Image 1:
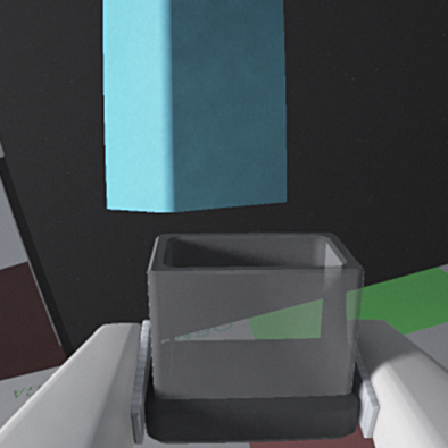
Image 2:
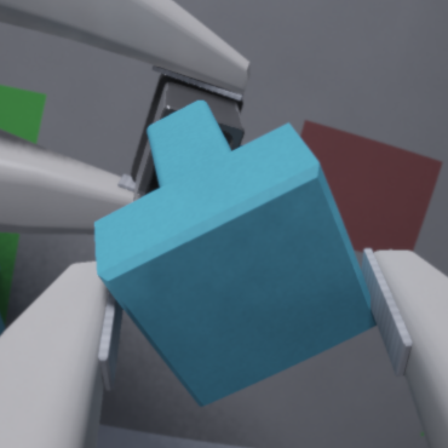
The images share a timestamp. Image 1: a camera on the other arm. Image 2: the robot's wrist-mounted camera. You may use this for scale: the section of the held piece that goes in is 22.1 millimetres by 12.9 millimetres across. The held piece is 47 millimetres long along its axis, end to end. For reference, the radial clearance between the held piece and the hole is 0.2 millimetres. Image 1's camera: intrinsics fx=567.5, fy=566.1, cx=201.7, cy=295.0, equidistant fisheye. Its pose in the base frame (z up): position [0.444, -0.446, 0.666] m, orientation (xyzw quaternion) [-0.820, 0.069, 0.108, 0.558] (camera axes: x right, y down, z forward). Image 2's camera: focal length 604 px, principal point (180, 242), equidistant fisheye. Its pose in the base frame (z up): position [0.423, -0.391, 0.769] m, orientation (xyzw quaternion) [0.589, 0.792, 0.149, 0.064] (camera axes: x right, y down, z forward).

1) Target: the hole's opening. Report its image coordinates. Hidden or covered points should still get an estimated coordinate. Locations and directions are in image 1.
(252, 249)

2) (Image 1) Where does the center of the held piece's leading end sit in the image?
(200, 204)

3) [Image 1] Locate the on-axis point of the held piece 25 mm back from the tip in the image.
(197, 17)

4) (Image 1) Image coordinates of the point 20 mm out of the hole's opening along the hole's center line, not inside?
(253, 99)

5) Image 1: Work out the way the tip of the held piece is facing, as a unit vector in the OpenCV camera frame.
[0.02, 0.97, 0.23]

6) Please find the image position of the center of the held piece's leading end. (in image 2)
(198, 157)

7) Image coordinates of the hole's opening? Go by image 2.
(186, 173)

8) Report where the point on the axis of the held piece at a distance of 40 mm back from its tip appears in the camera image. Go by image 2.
(244, 278)

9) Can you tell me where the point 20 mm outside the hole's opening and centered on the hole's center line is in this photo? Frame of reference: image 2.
(187, 219)

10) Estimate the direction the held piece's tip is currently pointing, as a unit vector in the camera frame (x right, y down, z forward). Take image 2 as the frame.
[-0.14, -0.55, 0.82]

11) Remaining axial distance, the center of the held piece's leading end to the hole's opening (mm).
6 mm

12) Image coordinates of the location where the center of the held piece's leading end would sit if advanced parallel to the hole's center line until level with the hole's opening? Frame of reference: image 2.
(197, 145)

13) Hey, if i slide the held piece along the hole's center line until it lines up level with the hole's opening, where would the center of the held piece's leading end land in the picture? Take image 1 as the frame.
(201, 249)

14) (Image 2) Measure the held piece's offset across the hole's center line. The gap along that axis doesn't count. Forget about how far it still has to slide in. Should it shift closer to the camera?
No

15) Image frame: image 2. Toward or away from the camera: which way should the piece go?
Away from the camera

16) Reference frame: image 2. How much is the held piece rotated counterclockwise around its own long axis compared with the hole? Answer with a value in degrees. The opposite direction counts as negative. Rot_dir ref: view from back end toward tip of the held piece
+44

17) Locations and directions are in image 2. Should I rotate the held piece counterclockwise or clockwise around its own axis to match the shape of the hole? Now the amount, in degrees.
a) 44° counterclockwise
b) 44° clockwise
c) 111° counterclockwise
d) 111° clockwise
b

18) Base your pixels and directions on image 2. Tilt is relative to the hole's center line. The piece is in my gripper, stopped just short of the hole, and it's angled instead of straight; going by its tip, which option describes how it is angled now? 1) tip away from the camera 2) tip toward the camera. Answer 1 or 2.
2

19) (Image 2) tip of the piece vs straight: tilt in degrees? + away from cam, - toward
-3°

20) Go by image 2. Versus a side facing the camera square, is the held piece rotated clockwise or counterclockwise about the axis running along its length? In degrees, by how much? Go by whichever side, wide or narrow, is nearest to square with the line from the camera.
Counterclockwise, 7°

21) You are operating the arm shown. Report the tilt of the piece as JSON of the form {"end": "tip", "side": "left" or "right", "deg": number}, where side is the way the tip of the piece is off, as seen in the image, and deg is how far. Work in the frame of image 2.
{"end": "tip", "side": "left", "deg": 8}

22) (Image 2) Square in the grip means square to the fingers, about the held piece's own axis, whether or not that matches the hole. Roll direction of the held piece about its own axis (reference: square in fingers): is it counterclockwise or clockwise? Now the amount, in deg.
Counterclockwise, 24°
